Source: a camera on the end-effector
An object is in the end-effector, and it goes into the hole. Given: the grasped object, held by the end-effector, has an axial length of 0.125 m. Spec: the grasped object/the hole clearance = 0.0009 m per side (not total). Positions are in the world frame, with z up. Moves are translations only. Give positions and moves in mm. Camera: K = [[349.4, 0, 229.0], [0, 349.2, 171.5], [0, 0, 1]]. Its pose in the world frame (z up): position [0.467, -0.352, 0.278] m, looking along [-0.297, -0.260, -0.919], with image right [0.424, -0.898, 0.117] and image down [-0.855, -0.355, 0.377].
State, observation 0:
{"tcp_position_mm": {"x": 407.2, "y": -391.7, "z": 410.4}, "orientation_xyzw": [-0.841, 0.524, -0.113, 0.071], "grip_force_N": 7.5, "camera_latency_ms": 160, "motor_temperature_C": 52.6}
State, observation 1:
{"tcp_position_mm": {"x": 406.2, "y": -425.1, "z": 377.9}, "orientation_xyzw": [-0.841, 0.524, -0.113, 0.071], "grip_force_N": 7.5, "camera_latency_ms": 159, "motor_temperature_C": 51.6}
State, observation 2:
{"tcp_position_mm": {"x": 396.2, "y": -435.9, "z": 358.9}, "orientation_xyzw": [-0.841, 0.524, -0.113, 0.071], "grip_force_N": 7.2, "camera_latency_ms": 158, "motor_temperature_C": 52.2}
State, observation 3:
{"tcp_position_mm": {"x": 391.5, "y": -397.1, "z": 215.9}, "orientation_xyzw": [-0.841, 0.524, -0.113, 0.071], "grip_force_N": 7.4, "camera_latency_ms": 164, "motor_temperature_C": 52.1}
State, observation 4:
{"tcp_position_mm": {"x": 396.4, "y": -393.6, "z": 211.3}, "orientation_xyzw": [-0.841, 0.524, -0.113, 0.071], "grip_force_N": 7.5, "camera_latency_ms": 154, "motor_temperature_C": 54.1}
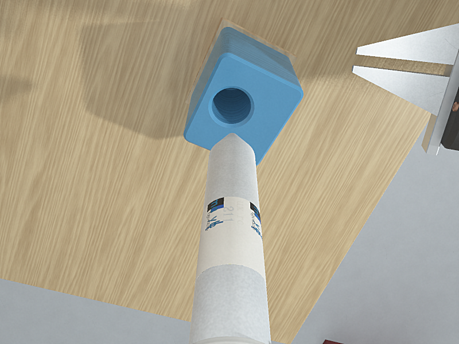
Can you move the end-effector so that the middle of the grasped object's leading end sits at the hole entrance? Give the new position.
{"x": 405.7, "y": -393.3, "z": 177.0}
